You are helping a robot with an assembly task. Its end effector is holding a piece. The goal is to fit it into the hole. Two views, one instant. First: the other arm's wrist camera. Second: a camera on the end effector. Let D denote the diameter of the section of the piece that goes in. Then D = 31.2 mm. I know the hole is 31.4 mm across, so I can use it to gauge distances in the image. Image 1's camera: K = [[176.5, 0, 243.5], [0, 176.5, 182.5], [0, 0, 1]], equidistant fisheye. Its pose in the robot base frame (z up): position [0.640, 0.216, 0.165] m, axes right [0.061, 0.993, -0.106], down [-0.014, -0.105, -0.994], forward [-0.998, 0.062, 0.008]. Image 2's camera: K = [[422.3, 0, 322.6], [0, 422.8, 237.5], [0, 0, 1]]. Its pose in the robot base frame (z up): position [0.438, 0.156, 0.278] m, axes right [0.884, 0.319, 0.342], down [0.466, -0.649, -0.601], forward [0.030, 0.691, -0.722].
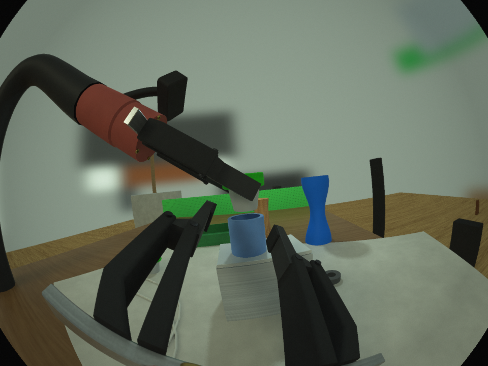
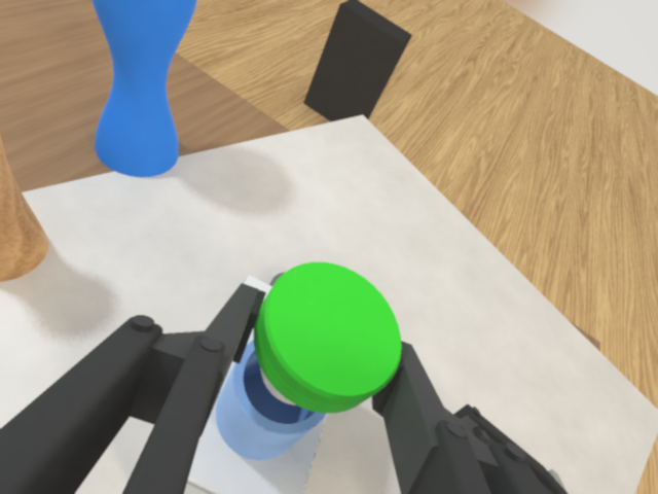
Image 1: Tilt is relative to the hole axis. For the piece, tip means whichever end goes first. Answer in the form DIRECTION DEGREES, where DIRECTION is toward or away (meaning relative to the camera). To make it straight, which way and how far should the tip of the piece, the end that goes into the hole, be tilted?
toward 3
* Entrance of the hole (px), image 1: x=245, y=216
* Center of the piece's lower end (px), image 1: x=245, y=209
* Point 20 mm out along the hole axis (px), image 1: x=243, y=198
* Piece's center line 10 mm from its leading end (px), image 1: x=244, y=199
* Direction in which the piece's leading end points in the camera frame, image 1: [0.10, 0.99, 0.04]
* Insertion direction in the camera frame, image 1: [0.11, 0.99, -0.01]
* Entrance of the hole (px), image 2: x=285, y=378
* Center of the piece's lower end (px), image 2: x=294, y=368
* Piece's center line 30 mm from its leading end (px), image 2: x=327, y=333
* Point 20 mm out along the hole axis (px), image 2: x=302, y=357
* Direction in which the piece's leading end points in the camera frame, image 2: [-0.39, 0.58, 0.72]
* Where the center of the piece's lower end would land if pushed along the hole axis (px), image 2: x=288, y=377
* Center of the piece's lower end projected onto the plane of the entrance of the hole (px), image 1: x=246, y=216
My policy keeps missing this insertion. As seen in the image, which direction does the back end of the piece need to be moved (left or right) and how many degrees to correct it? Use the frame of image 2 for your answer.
Left, 3 degrees
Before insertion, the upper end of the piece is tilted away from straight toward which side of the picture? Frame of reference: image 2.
Right
